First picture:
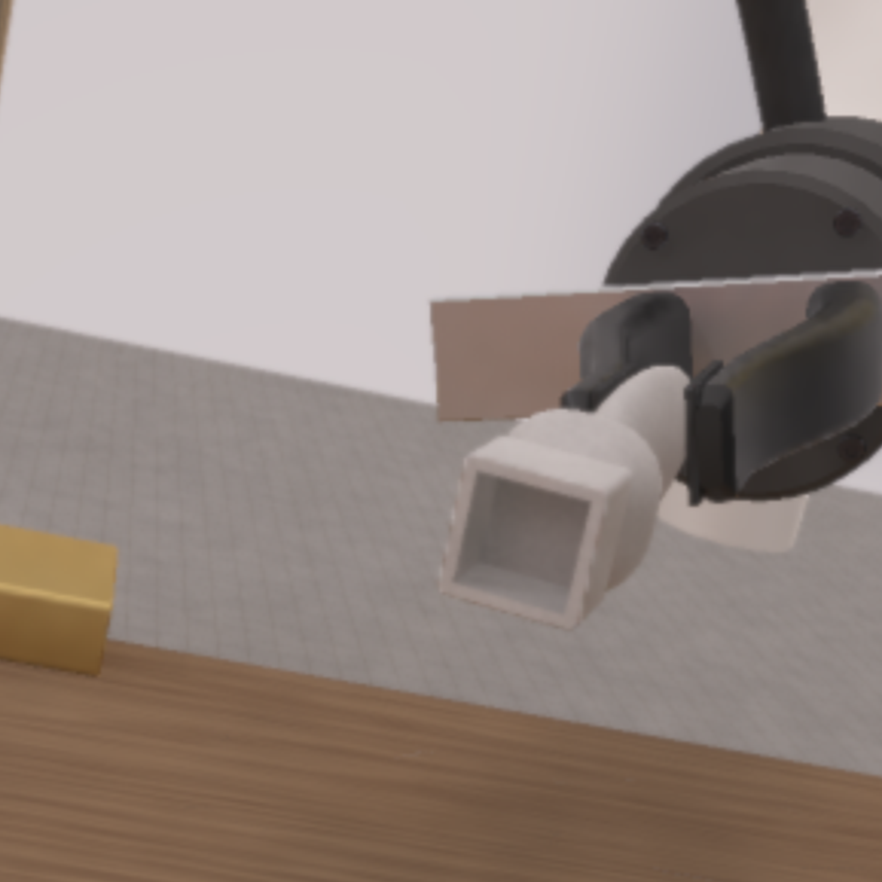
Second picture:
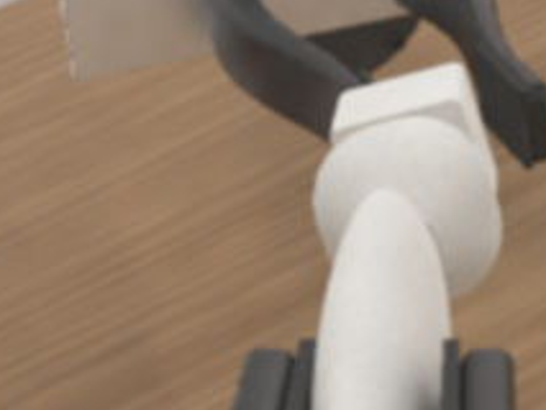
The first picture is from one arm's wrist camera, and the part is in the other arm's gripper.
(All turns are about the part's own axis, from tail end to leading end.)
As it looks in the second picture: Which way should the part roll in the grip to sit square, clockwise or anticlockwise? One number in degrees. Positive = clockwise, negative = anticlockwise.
16

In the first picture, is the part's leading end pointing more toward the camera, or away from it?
Toward

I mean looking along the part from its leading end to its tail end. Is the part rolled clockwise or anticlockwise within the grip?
Clockwise
